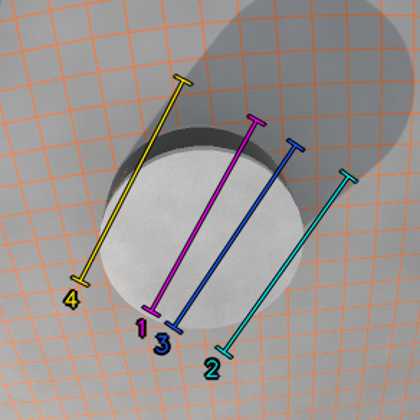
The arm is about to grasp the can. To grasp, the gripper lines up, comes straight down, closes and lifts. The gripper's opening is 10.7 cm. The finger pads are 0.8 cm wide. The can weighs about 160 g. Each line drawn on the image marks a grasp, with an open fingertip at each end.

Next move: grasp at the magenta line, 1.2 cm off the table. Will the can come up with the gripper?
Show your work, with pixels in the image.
Open fingertips: [151, 311] and [256, 120]
Way in: clear.
The fingers overlap it by 2.3 cm from their tips.
Width at the pads: 8.4 cm
Once gripped, the pads press on it head-on.
Weight: about 160 g
Center of mass: [200, 228], 0.1 cm horizontally from the middle of where it's gripped
The pads can hold that.
Answer: Yes
